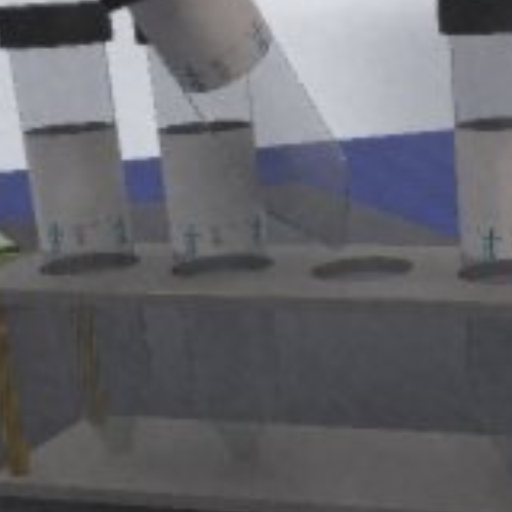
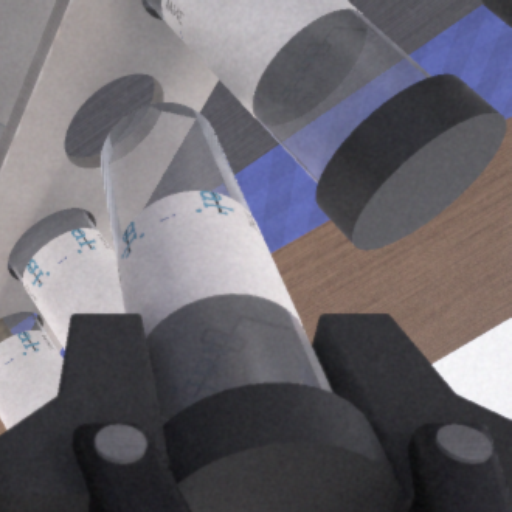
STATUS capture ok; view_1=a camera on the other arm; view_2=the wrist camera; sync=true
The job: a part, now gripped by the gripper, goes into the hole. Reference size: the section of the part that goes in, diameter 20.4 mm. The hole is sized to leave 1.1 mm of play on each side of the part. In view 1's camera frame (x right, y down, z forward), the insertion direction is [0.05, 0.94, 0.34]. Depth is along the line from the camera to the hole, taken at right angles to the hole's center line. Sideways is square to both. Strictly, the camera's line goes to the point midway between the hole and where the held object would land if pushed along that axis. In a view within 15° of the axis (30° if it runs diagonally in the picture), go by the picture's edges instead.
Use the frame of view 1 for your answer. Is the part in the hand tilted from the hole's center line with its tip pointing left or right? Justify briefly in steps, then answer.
Tip at (340, 242)
50 mm back along its center line: (226, 60)
If it were straight, that would be at (319, 1)
The difference has a component of 93.8 px left
At about 5.12 px/mm, that's 93.8 / 5.12 = 18.3 mm
Its rear end leans asin(18.3 / 50) = 21° that way, so its tip points right
Answer: right

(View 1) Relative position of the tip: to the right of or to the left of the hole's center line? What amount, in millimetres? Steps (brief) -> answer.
Tip at (340, 242), hole at (362, 268)
Gap along the axis ≈ 5.5 mm
Pushed straight in, it lands at (342, 266)
Its miss has a component of 19.3 px left
Scale that way ≈ 4.63 px/mm
Offset = 19.3 / 4.63 = 4.2 mm
Answer: 4.2 mm left

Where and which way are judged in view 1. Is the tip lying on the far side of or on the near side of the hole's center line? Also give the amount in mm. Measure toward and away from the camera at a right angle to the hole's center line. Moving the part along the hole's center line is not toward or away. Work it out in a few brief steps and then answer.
View 1: tip at (340, 242), hole at (362, 268)
View 2: tip at (147, 118), hole at (114, 123)
Let g be the gap along the axis, d the offset away from view 1's camera, and s the offset to the right in view 1
s ≈ -4.2 mm
In view 1 it looks 6.1 mm out along the axis: 0.97 g + 0.23 d = 6.1
In view 2 it looks 5.1 mm across the axis (right is positive): 0.85 d - 0.53 s = 5.1
Solving: g = 5.5 mm, d = 3.4 mm
Answer: 3.4 mm to the far side

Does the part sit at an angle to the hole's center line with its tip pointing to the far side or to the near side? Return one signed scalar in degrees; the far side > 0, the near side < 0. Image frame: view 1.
28

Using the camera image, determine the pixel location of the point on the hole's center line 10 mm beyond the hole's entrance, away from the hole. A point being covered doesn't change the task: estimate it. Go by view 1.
(358, 223)

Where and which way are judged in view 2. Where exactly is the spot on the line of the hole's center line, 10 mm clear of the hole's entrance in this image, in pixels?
(141, 156)

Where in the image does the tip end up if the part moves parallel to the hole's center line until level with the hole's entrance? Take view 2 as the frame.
(132, 101)

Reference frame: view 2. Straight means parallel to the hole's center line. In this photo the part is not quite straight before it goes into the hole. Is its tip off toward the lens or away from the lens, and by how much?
Away from the lens, 34°

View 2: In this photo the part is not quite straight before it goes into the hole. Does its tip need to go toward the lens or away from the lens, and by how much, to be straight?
Toward the lens, 34°
